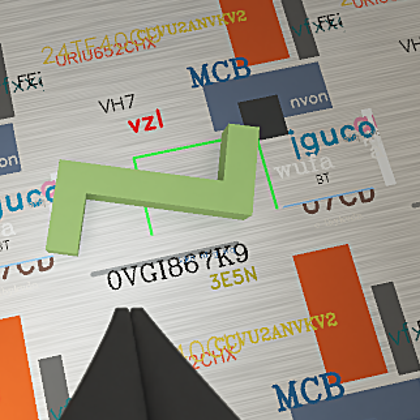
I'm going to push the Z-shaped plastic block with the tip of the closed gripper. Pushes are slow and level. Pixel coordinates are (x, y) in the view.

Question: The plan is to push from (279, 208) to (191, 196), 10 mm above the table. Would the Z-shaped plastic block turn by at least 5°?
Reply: No.
